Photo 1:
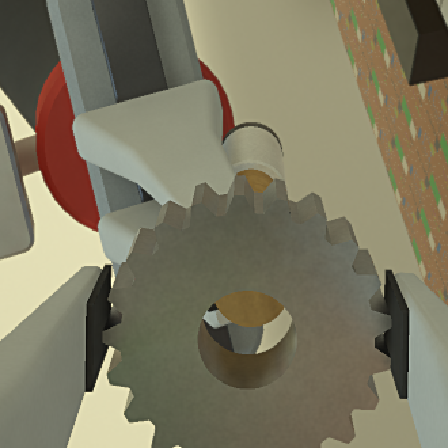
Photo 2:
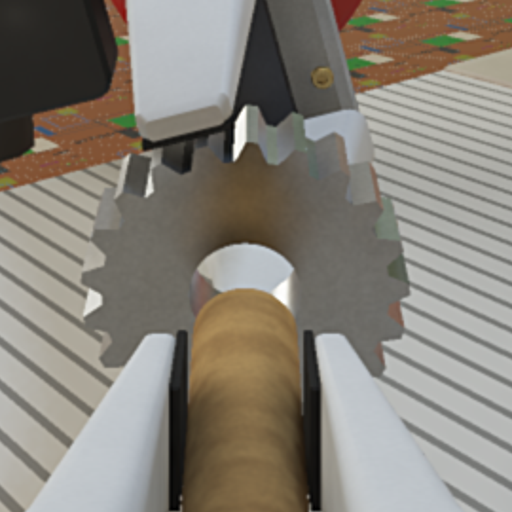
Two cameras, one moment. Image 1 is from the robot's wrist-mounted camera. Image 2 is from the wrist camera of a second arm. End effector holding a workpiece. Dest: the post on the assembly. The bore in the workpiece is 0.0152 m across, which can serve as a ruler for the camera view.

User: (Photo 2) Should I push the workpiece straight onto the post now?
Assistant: Yes. It's lined up and straight, so slide it straight on.
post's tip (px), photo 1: (250, 289)
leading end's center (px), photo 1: (247, 308)
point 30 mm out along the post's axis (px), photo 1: (250, 365)
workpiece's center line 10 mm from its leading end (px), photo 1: (247, 334)
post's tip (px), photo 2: (245, 334)
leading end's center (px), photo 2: (245, 295)
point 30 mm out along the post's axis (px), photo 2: (245, 222)
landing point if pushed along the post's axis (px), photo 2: (245, 331)
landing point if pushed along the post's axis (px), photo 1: (247, 289)
